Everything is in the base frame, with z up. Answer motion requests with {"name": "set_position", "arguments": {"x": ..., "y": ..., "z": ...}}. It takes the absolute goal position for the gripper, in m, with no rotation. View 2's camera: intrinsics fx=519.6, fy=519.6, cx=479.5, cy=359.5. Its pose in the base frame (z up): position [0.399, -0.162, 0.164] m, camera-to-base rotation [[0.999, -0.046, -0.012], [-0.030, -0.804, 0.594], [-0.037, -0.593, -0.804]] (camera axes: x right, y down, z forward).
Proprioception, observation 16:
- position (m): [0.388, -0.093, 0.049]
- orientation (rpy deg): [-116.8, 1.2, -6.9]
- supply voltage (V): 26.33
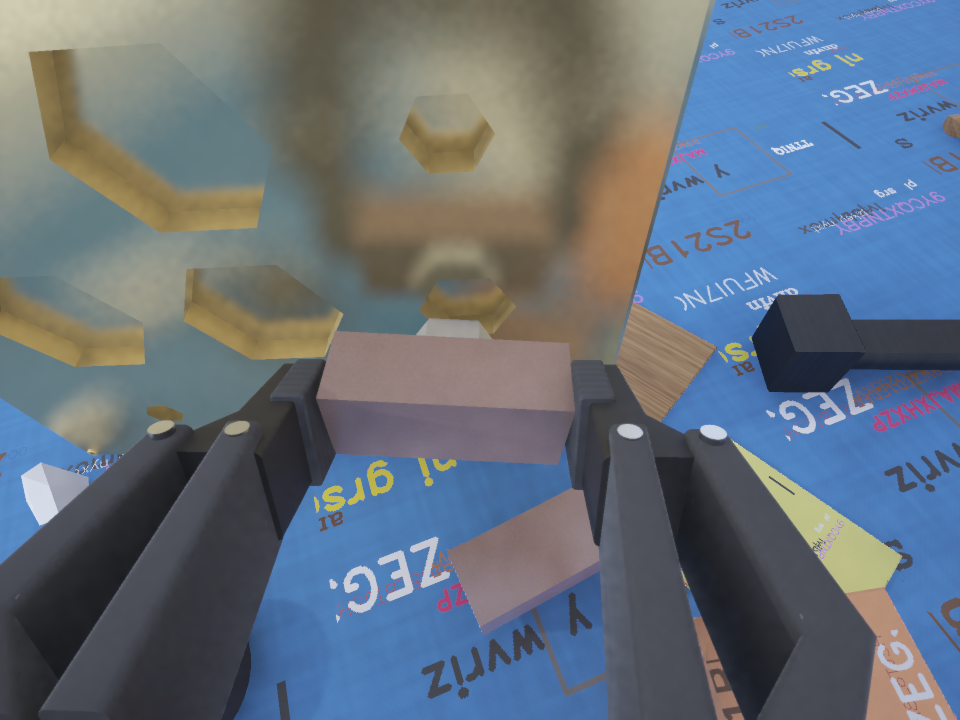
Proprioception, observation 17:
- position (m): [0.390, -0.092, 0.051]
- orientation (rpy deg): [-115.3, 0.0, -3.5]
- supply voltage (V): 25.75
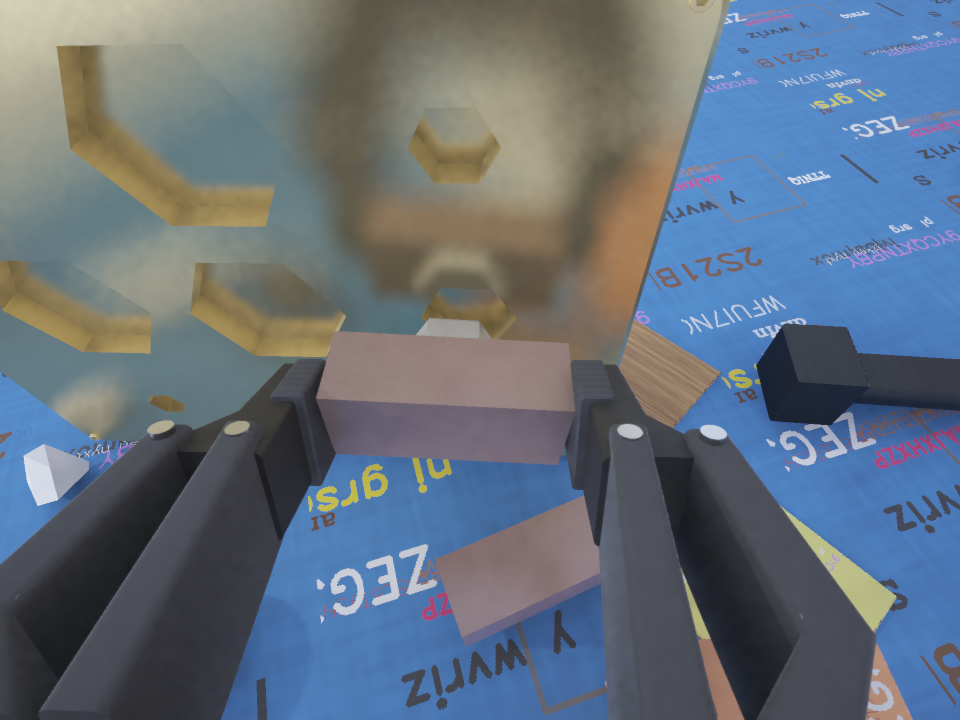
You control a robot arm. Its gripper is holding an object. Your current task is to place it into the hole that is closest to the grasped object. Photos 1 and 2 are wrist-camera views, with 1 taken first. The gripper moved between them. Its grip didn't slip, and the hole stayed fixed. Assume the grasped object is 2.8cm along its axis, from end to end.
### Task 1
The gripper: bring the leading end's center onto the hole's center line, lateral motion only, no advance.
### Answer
{"name": "set_position", "arguments": {"x": 0.393, "y": -0.092, "z": 0.052}}
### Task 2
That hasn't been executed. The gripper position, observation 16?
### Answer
[0.388, -0.093, 0.049]
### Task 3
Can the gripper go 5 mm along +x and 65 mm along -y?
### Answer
{"name": "set_position", "arguments": {"x": 0.395, "y": -0.157, "z": 0.051}}
